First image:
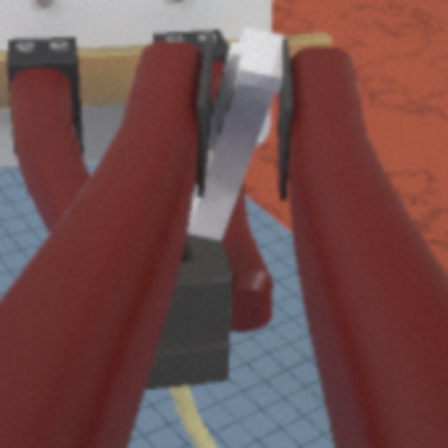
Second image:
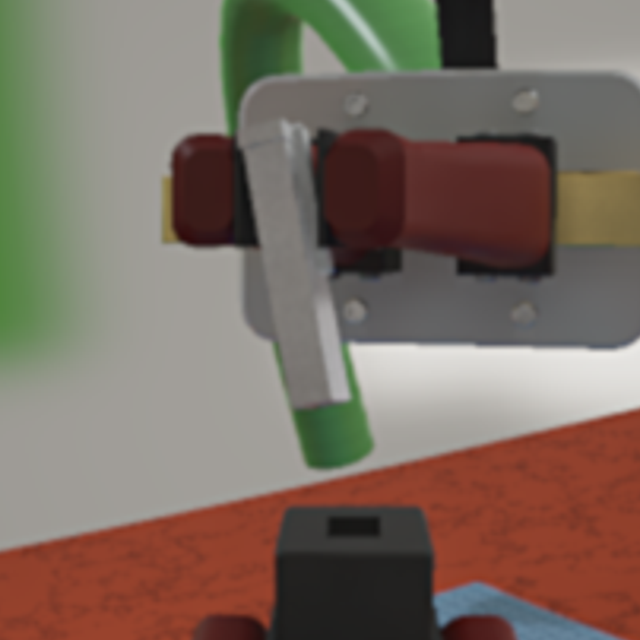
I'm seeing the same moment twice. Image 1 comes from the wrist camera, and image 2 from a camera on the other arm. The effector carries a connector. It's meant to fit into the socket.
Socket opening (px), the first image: (172,246)
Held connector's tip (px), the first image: (205,219)
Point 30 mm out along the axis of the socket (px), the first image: (171,72)
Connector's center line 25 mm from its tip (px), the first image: (253,81)
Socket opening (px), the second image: (354,526)
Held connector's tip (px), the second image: (321,405)
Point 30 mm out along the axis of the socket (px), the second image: (354,217)
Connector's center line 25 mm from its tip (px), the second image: (278,173)
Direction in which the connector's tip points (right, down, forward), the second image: [0.18, 0.98, -0.06]
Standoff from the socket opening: 1.08 cm
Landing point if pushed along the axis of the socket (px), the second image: (321,506)
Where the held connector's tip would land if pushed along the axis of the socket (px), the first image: (205,277)
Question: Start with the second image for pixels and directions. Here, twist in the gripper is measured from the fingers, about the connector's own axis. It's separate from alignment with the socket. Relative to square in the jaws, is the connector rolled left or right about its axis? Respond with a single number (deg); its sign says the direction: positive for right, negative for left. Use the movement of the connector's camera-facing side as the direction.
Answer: -1
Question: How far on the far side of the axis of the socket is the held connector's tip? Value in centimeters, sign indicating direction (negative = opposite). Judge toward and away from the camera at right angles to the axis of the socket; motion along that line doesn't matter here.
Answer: 0.78
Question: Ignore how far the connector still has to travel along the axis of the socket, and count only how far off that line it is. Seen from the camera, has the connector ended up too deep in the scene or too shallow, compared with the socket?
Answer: Too deep
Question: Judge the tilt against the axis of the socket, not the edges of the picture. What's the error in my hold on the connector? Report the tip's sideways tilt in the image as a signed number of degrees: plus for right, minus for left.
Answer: 10°
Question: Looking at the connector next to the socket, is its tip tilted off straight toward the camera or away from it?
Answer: Its tip is tilted off toward the camera.
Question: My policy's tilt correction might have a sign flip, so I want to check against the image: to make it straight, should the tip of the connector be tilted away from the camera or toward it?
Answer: The tip should be tilted away from the camera.
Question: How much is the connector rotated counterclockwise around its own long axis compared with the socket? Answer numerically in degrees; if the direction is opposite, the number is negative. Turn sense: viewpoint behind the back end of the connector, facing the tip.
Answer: -13
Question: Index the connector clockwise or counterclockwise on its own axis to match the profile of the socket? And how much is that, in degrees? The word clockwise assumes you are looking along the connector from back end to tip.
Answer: Counterclockwise, 13°
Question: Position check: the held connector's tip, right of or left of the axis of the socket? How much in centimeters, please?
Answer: Left, 0.33 cm
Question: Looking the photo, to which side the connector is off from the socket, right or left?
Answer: Left
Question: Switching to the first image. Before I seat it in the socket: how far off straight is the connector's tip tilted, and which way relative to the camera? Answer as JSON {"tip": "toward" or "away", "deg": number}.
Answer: {"tip": "away", "deg": 9}
